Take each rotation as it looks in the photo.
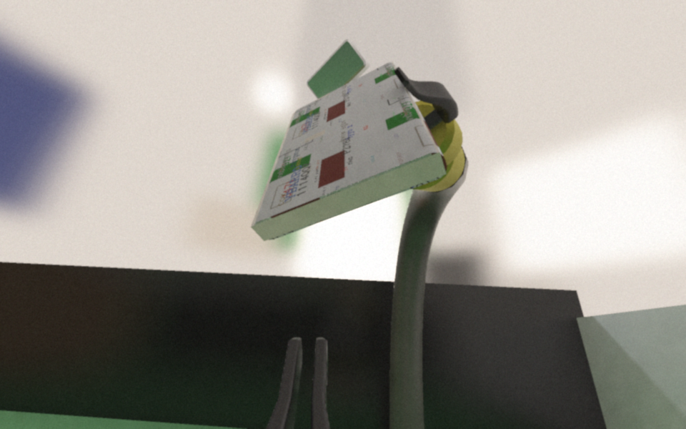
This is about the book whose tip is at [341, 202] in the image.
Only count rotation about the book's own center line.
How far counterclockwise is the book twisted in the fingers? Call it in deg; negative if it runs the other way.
-17

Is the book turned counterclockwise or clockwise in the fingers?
Clockwise
